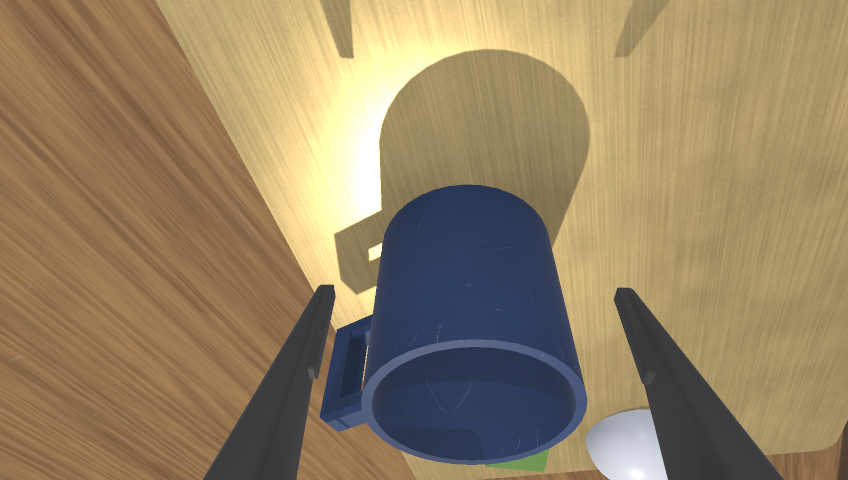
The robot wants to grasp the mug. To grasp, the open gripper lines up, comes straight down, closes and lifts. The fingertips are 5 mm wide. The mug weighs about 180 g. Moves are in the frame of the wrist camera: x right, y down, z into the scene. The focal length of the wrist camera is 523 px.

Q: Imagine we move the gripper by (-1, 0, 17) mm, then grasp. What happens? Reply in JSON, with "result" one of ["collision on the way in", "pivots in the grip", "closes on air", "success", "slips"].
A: {"result": "slips"}

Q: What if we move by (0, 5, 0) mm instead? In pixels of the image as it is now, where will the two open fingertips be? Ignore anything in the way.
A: (335, 308) and (615, 311)

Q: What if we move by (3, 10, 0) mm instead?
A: (343, 324) and (623, 327)

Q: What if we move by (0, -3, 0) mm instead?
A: (335, 281) and (615, 283)

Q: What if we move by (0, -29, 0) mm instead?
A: (335, 193) and (615, 194)

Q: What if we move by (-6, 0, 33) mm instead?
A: (334, 281) and (565, 283)

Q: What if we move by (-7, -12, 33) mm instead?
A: (330, 248) and (560, 250)

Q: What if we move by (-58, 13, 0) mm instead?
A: (138, 334) and (414, 337)

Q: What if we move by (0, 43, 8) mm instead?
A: (339, 424) and (605, 429)
